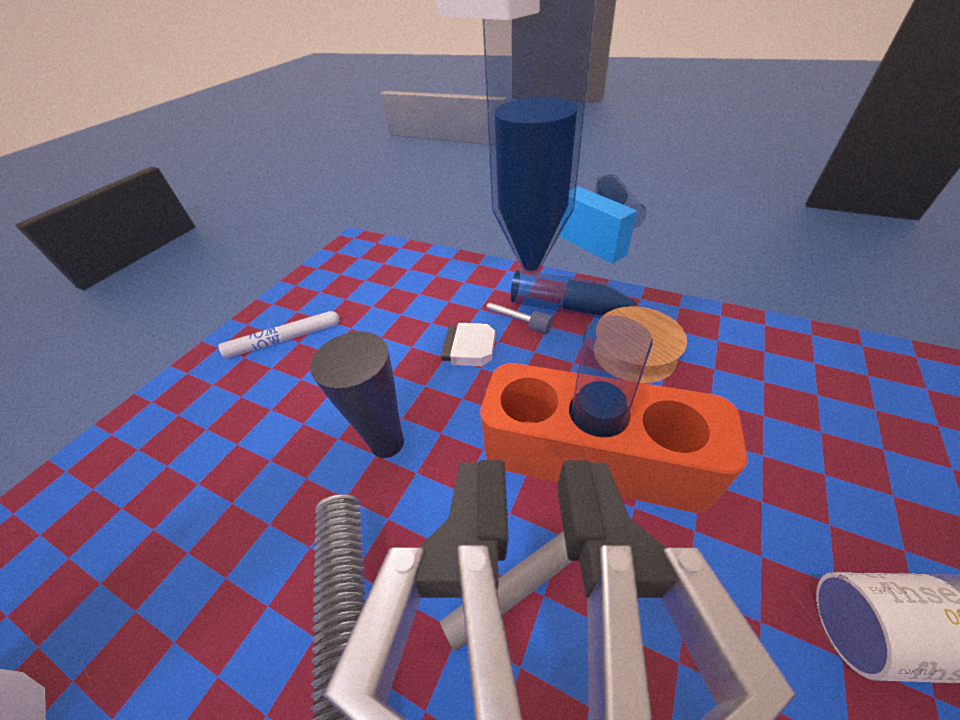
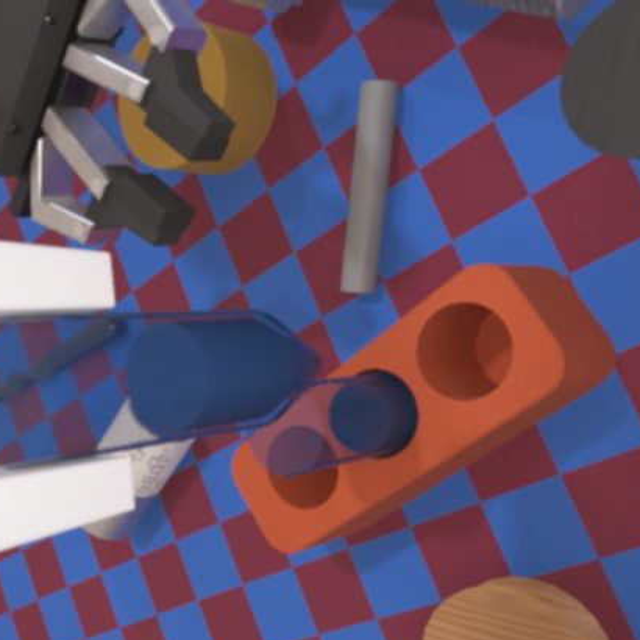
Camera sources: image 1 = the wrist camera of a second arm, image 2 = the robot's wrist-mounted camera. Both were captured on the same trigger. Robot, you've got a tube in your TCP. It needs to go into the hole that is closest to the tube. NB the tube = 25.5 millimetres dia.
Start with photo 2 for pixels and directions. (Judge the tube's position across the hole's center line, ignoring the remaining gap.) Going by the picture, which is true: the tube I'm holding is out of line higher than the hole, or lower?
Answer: higher

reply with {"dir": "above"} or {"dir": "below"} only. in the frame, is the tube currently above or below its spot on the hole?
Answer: {"dir": "above"}
